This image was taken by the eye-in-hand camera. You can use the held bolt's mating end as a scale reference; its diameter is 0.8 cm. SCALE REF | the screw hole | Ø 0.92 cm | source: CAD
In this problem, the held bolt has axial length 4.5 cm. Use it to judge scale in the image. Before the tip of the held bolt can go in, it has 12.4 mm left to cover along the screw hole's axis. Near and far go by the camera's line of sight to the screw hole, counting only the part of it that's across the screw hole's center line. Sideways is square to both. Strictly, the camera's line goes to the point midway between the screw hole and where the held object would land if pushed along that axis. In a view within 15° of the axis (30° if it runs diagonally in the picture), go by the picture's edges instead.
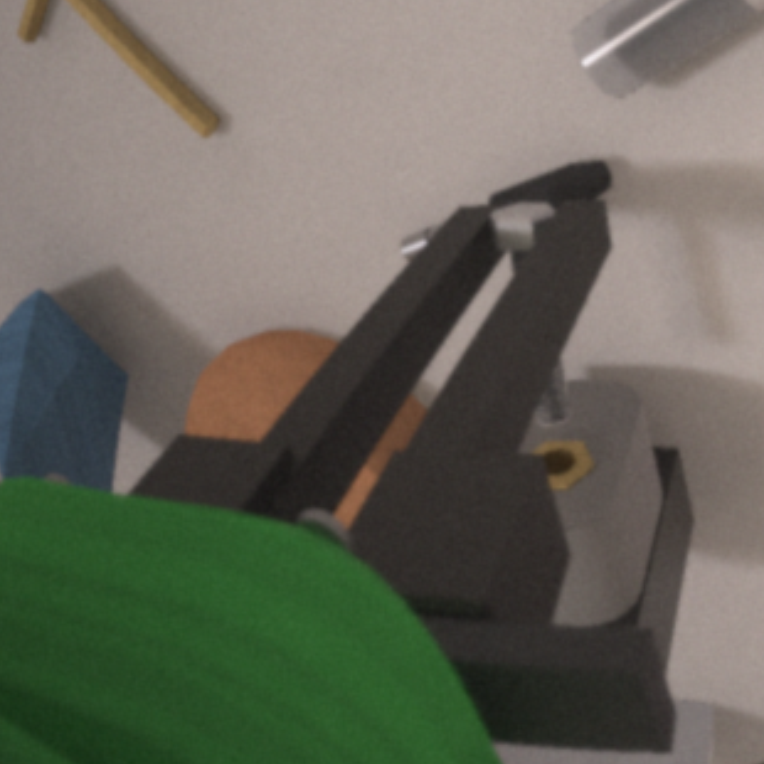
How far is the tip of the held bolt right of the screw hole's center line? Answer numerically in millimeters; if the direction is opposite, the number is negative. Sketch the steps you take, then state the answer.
Tip at (553, 417), screw hole at (556, 462)
Gap along the axis ≈ 12.4 mm
Pushed straight in, it lands at (565, 462)
Its miss has a component of 9.1 px right
Scale that way ≈ 4.5 px/mm
Offset = 9.1 / 4.5 = 2.0 mm
Answer: 2.0
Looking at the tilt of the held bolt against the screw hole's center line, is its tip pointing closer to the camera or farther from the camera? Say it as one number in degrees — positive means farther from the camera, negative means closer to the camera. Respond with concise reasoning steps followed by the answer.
If it were straight, the held bolt would be seen about 55° from end-on
It's seen about 64° from end-on
Its rear end leans 64 - 55 = 9° farther from the camera, so its tip points closer to the camera
Answer: -9
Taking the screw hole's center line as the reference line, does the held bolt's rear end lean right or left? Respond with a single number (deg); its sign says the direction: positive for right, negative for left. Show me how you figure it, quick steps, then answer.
Tip at (553, 417)
30 mm back along its center line: (532, 282)
If it were straight, that would be at (521, 293)
The difference has a component of 13.3 px right
At about 4.98 px/mm, that's 13.3 / 4.98 = 2.7 mm
Its rear end leans asin(2.7 / 30) = 5° that way, so its tip points left
Answer: 5
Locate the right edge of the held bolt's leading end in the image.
(570, 414)
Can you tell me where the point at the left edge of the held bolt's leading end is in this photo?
(535, 420)
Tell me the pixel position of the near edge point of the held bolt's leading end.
(555, 425)
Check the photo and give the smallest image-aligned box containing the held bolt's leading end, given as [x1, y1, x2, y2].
[535, 409, 570, 426]
